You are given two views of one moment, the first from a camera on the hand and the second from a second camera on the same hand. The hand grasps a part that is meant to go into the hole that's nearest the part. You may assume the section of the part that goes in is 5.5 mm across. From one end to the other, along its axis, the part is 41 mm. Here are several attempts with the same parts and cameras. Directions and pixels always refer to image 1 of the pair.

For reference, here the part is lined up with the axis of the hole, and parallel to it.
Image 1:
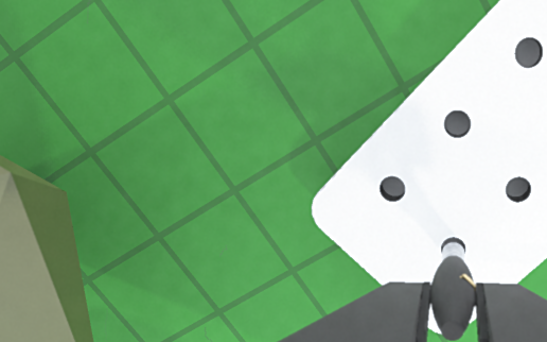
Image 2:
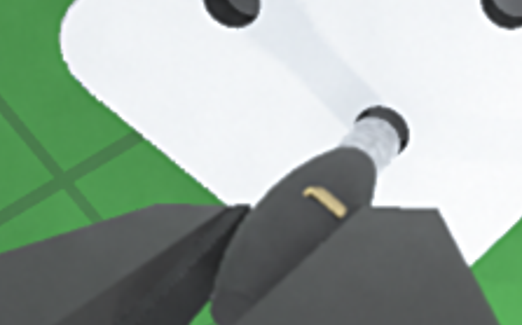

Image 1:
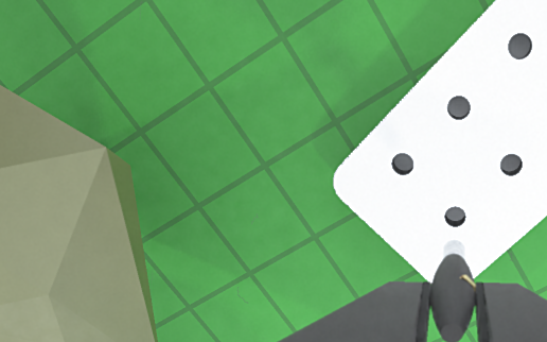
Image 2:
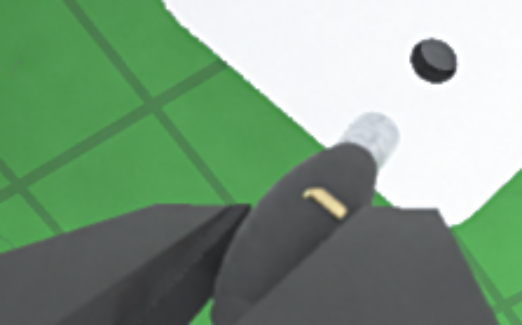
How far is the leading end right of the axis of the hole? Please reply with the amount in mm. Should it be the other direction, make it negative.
0.0
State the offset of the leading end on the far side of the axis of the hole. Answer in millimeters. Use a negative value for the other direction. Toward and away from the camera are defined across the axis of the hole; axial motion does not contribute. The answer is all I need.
-0.2
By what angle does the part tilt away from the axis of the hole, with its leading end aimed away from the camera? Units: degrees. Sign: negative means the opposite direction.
0.0
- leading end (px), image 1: (454,250)
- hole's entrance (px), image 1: (455,216)
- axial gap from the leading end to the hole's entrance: 26.9 mm

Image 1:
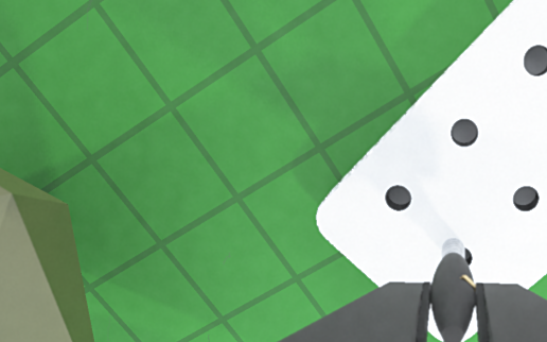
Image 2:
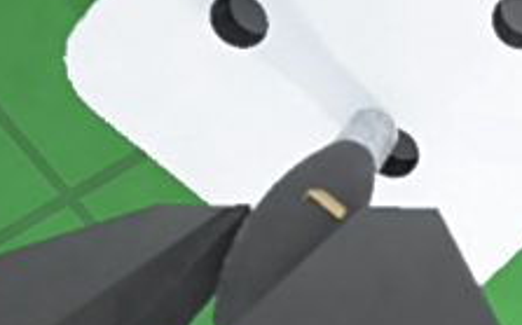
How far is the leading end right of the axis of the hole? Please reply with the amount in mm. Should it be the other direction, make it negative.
-1.6
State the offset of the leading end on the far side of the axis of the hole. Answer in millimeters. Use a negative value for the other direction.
-2.7
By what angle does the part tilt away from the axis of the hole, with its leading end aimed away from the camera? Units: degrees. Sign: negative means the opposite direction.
-2.0
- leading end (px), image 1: (453,248)
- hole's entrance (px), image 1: (459,258)
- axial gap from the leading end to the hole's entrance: 0.2 mm

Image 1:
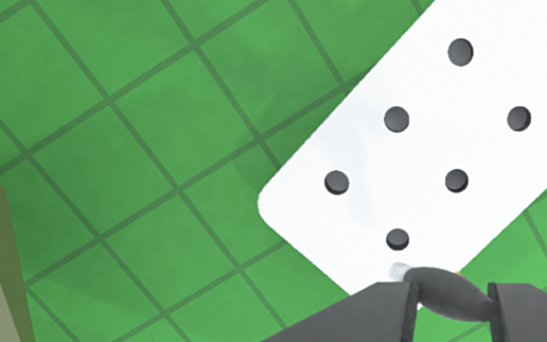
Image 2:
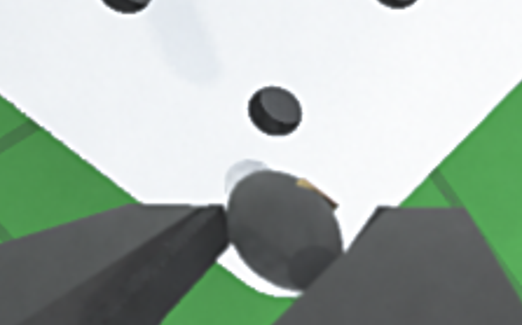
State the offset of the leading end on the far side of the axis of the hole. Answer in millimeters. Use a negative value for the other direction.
+4.4
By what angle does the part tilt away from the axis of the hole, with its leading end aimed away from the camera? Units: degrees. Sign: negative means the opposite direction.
+8.4
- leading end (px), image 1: (398,272)
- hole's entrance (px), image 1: (397,239)
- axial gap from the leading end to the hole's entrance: 12.9 mm

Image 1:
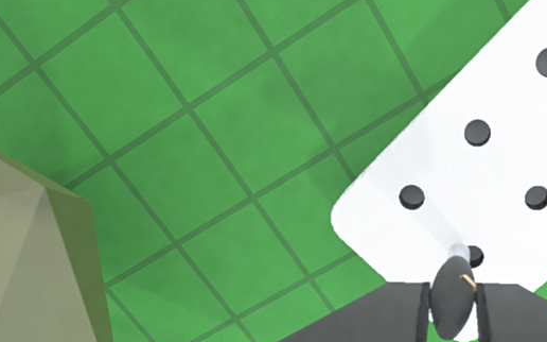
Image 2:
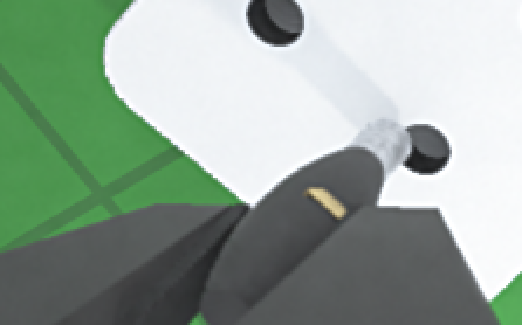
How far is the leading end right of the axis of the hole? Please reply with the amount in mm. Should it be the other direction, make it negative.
-3.1
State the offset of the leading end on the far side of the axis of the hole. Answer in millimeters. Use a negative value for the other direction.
-2.0
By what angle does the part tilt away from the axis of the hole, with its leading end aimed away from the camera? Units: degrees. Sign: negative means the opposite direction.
+0.4
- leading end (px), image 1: (458,253)
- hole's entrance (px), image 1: (471,257)
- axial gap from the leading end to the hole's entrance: 2.4 mm

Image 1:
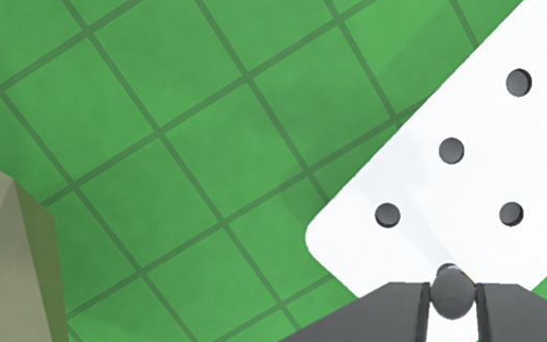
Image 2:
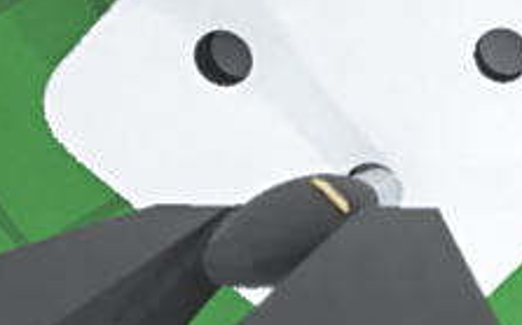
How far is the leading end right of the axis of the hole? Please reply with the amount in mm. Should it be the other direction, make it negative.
+1.2
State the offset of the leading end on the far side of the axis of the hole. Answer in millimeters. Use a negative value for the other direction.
+0.3
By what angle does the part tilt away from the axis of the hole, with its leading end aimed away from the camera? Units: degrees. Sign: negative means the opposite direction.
+8.6
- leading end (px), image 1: (453,276)
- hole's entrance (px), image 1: (448,275)
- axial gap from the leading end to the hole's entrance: 1.3 mm
